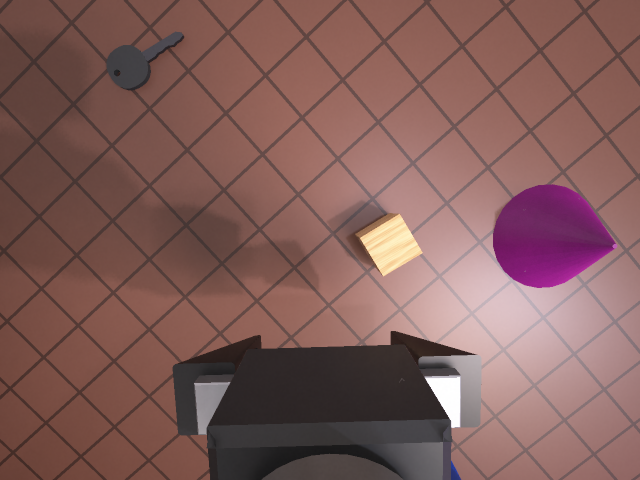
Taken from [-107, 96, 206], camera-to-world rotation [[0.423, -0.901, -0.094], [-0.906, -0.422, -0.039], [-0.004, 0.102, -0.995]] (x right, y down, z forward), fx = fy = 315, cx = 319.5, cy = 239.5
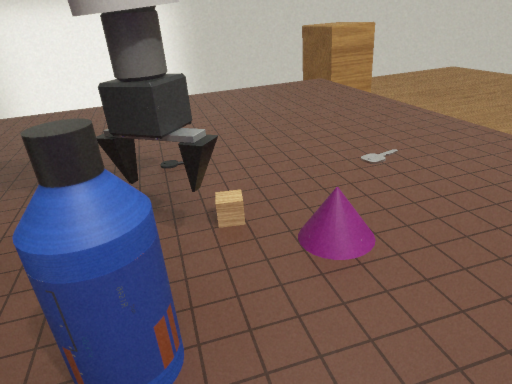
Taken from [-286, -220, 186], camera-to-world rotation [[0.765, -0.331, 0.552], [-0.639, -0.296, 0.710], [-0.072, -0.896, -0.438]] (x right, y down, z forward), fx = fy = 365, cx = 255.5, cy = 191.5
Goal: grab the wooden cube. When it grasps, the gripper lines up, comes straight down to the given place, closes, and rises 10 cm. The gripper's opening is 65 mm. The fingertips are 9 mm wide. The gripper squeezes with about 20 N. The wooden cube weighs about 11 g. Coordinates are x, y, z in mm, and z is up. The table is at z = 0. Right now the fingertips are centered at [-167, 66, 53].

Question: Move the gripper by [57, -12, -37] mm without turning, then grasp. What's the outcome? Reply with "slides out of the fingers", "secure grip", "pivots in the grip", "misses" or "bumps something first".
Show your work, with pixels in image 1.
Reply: Open fingertips: [328, 242] and [436, 239]
Their height above the table: 16 mm
Way in: clear.
The fingers overlap it by 10 mm from their tips.
Width at the pads: 34 mm
Once gripped, the pads press on it about 5° from head-on.
Weight: about 11 g
Center of mass: [386, 242], 2 mm horizontally from the middle of where it's gripped
The pads can hold that.
Answer: secure grip

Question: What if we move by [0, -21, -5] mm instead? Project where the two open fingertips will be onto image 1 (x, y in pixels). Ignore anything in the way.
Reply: [299, 355] and [424, 351]

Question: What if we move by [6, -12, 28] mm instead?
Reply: [280, 371] and [437, 366]

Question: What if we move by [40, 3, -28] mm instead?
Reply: [293, 260] and [406, 257]
